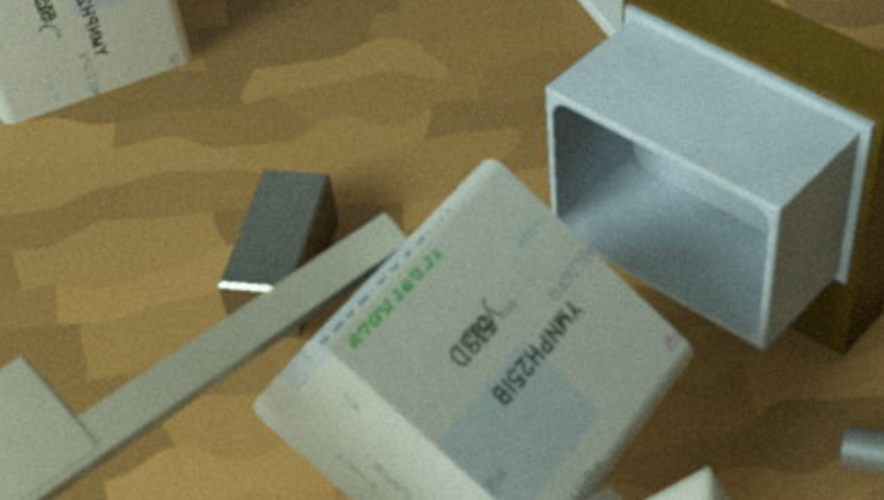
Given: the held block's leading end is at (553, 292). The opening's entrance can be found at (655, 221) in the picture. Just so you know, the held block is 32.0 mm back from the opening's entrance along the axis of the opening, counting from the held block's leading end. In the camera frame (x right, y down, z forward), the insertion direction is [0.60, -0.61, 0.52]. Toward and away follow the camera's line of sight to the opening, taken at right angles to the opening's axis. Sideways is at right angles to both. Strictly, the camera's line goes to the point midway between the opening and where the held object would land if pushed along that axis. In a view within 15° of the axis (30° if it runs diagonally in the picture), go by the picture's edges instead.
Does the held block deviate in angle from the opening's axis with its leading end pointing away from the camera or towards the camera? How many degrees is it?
Away, 5.2°
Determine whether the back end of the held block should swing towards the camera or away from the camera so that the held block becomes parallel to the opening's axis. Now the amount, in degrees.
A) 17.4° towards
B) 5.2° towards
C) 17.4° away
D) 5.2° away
D
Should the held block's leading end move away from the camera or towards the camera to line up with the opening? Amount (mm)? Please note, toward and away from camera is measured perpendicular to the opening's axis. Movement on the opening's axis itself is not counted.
Away, 6.6 mm
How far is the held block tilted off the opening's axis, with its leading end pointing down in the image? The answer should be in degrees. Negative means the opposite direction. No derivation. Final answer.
-6.4
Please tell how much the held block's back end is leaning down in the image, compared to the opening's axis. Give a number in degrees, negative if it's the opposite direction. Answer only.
6.4
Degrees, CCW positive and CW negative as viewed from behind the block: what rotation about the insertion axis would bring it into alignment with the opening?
33.3°
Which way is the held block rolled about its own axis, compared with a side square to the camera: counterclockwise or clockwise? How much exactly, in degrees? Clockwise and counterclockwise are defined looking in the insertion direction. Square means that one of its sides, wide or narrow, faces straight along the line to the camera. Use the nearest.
Clockwise, 5.5°
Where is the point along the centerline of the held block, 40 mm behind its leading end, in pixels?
(426, 442)
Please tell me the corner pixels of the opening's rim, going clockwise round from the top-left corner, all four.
(551, 97), (771, 213), (757, 342), (557, 229)
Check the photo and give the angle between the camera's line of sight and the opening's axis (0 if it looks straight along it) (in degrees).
54.5°
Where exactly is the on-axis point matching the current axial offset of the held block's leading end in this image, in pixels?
(551, 317)
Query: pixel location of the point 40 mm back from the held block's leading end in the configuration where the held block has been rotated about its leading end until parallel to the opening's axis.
(400, 429)
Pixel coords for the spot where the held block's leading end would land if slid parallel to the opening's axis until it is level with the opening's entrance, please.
(660, 196)
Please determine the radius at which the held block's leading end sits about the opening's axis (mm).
7.3 mm
